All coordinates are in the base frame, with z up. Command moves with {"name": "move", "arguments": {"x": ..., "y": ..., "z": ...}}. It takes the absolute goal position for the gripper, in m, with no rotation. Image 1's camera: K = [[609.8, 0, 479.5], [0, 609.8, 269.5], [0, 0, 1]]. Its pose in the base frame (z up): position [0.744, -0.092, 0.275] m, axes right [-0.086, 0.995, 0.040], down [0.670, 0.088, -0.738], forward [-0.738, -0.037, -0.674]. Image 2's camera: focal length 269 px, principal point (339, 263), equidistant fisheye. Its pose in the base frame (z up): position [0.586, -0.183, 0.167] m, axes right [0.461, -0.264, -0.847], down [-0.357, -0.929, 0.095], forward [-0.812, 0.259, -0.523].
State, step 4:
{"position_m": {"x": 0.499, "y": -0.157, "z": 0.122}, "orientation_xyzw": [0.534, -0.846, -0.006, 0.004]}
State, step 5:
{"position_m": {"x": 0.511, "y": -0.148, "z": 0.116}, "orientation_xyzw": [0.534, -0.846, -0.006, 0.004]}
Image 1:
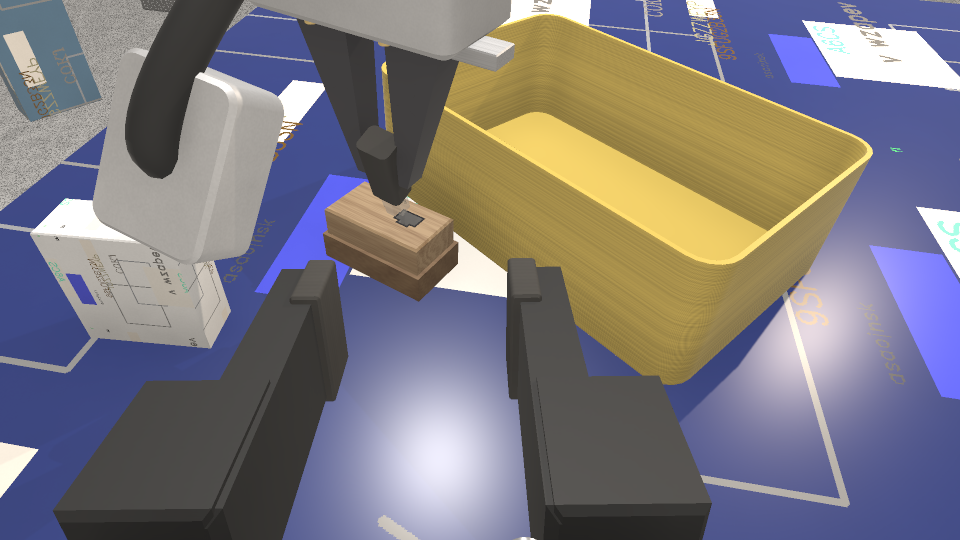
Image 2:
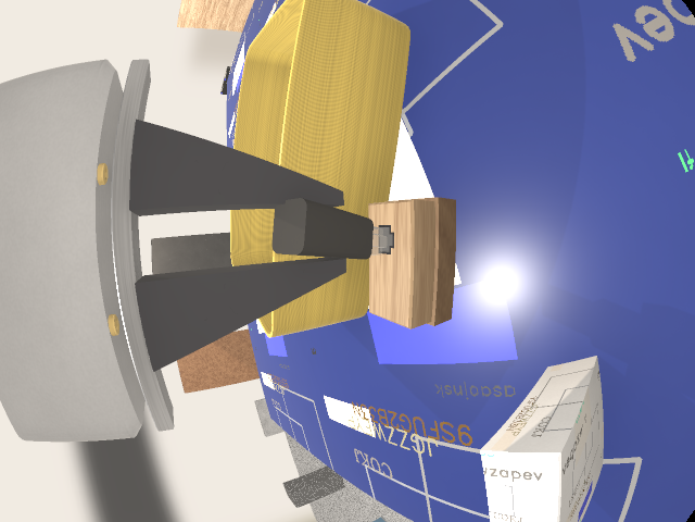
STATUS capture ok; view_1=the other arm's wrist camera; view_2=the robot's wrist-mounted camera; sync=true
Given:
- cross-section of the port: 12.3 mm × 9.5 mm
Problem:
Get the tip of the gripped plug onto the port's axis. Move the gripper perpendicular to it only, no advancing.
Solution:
{"name": "move", "arguments": {"x": 0.503, "y": -0.144, "z": 0.116}}
